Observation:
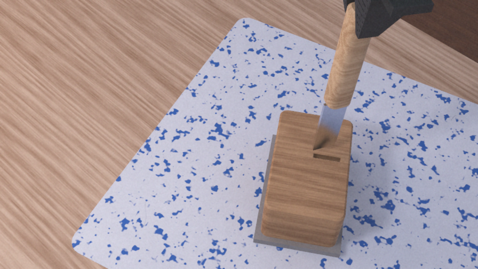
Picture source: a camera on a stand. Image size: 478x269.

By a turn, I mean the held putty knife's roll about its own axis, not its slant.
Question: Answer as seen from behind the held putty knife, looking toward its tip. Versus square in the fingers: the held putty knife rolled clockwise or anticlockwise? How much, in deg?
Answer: 7.6 degrees anticlockwise
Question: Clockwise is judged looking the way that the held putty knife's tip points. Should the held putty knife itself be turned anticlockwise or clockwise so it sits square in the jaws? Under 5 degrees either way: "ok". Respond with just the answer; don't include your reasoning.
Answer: Clockwise
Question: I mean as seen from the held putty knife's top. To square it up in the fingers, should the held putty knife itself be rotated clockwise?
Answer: Yes
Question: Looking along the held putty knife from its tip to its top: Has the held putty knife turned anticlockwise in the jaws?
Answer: No
